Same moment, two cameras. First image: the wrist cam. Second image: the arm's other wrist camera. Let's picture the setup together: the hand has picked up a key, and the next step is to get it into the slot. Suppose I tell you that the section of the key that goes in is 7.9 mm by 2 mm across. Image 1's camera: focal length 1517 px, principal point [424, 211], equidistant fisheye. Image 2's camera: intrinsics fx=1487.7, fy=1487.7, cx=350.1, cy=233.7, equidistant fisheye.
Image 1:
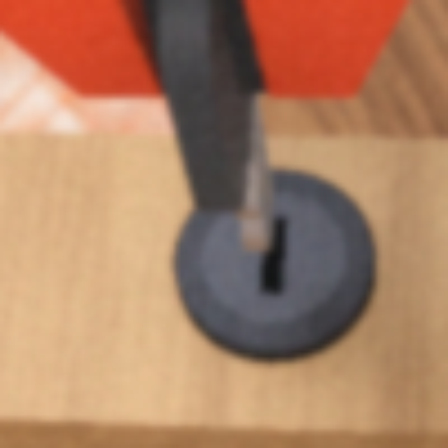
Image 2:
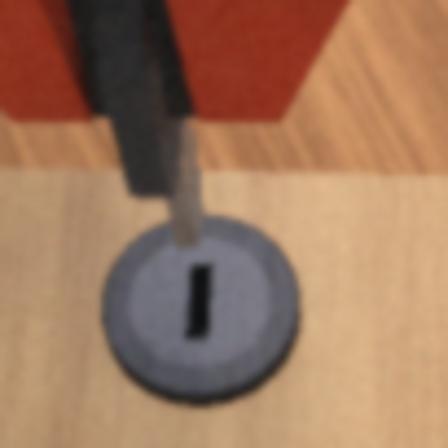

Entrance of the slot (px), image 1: [273, 255]
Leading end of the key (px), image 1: [261, 230]
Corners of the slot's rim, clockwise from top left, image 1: [264, 217], [288, 218], [283, 295], [258, 294]
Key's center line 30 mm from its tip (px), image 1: [224, 41]
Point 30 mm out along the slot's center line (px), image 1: [242, 89]
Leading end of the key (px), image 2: [191, 223]
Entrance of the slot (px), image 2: [199, 301]
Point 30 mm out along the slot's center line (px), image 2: [168, 141]
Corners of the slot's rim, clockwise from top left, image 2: [190, 263], [214, 263], [209, 340], [184, 339]
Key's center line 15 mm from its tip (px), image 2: [176, 139]
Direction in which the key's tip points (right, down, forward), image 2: [-0.01, 0.46, 0.89]
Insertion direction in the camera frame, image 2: [-0.01, 0.46, 0.89]
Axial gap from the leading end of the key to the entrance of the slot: 10.8 mm
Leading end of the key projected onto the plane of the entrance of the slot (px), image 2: [201, 275]
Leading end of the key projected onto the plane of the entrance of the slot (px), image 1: [271, 281]
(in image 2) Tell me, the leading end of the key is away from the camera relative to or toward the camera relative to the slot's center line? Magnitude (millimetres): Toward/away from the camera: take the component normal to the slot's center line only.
Away, 2.7 mm
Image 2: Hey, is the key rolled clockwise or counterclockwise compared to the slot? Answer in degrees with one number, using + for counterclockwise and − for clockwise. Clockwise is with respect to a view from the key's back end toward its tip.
1
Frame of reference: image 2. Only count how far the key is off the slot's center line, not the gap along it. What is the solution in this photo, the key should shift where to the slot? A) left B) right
A
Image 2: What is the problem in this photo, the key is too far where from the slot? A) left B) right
B
